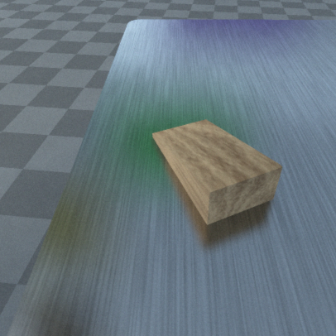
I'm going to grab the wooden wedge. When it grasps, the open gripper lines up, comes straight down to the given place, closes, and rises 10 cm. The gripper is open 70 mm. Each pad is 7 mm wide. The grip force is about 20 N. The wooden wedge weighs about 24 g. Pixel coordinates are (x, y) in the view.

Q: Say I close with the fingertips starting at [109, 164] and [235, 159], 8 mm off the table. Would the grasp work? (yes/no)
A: no
